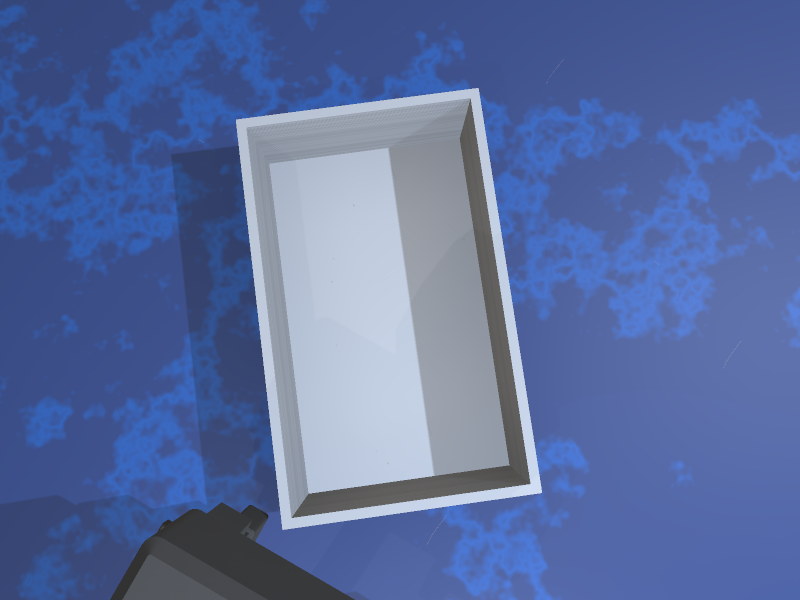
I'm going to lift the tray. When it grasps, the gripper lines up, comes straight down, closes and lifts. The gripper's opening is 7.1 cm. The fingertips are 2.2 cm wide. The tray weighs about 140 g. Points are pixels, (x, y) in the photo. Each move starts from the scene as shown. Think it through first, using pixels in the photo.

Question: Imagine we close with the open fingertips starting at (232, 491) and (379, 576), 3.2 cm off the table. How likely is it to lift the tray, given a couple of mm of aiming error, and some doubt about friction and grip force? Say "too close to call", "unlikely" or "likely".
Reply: Way in: clear.
The fingers overlap it by 1.8 cm from their tips.
They meet a corner or a slope.
That's too steep for friction to hold.
Answer: unlikely

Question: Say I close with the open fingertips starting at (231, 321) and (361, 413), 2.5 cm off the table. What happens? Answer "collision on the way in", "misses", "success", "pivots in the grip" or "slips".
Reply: Way in: clear.
The fingers overlap it by 2.5 cm from their tips.
Width at the pads: 2.7 cm
Once gripped, the pads press on it head-on.
Weight: about 140 g
Center of mass: (385, 307), 5.2 cm horizontally from the middle of where it's gripped
The pads can hold that.
Answer: success

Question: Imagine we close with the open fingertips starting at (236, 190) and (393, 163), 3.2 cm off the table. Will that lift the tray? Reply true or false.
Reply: Way in: clear.
The fingers overlap it by 1.8 cm from their tips.
Width at the pads: 0.6 cm
Once gripped, the pads press on it head-on.
Weight: about 140 g
Center of mass: (385, 307), 7.8 cm horizontally from the middle of where it's gripped
The pads can hold that.
Answer: true

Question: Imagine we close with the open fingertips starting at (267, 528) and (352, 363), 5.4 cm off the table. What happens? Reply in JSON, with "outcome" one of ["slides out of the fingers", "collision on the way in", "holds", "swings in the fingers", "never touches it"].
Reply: Way in: clear.
Between the pads: nothing. They close 0.4 cm short of it.
Answer: {"outcome": "never touches it"}

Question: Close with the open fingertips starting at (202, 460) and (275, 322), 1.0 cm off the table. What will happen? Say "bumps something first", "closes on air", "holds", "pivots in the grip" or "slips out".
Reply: Way in: a finger hits the tray at (265, 294).
Answer: bumps something first

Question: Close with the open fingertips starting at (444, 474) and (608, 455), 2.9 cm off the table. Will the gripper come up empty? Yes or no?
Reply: Way in: a finger hits the tray at (427, 509).
Answer: Yes
